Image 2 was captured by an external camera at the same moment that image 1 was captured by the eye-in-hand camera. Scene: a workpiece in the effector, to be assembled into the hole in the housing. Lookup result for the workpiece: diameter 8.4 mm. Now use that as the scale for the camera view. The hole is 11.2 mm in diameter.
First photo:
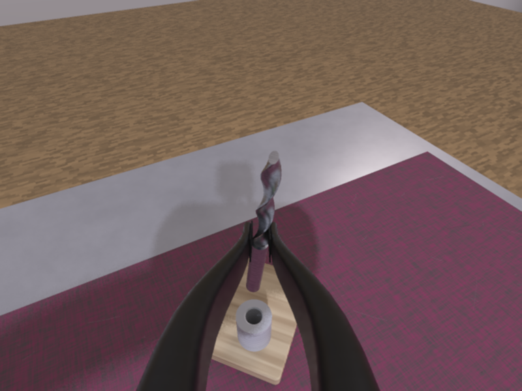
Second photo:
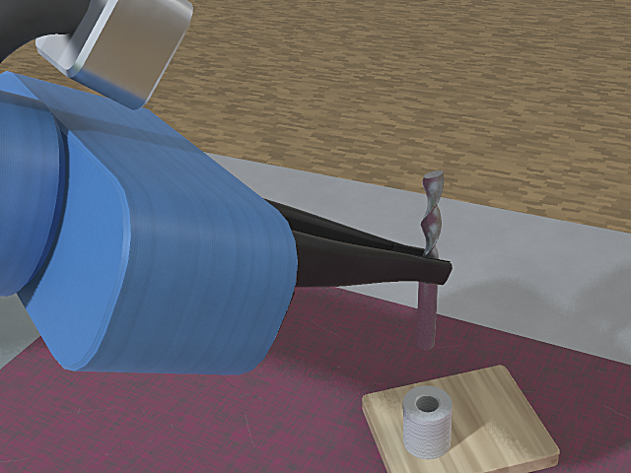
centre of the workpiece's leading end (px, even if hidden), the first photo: (253,286)
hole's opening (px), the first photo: (253,315)
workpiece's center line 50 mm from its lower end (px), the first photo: (261,233)
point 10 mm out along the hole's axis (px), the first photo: (253,308)
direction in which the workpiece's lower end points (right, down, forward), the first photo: [-0.09, 0.70, 0.71]
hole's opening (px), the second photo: (427,402)
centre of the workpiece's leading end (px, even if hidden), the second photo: (425,344)
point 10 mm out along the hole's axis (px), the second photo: (427,388)
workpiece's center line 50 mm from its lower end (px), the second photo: (429,264)
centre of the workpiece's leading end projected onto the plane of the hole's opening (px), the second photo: (424,404)
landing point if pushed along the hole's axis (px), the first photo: (253,318)
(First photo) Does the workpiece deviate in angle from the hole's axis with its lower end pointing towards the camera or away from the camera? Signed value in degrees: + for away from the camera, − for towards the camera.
3
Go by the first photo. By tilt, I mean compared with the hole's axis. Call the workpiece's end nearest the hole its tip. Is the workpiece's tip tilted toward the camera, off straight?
No.
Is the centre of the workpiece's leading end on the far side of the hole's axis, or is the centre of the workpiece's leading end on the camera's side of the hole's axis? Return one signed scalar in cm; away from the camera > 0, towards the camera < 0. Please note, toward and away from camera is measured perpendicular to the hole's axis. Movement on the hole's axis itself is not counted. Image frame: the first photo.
-0.18
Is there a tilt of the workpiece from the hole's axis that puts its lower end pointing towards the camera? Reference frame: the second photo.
no
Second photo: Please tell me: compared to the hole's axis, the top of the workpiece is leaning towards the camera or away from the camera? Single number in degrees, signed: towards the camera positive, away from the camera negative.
6
